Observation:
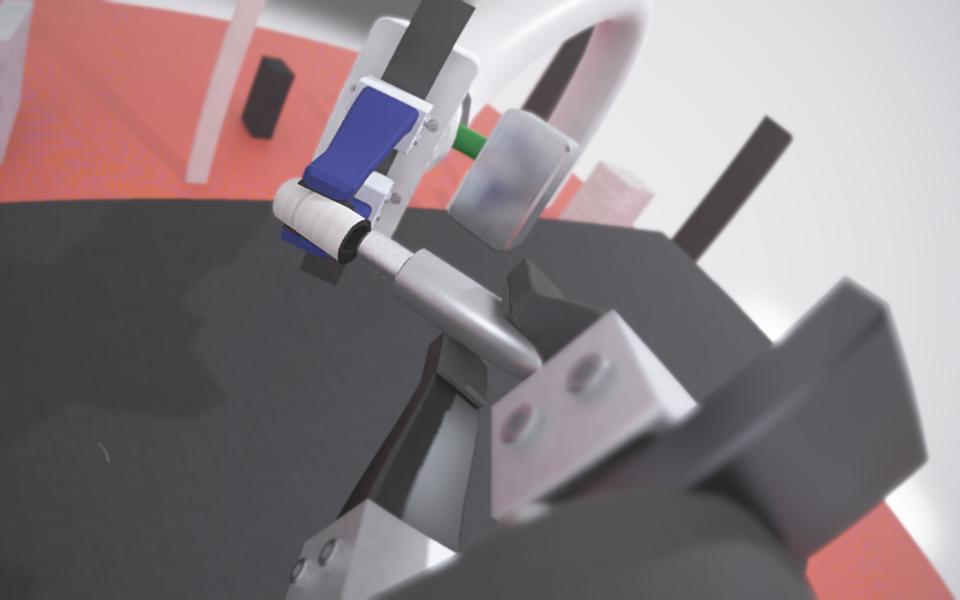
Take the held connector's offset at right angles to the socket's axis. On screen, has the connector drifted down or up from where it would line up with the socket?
Up
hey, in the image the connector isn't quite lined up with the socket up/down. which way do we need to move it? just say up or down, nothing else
down
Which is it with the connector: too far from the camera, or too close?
Too far from the camera, 2 mm.
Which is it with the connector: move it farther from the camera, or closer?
Move it closer to the camera, 2 mm.
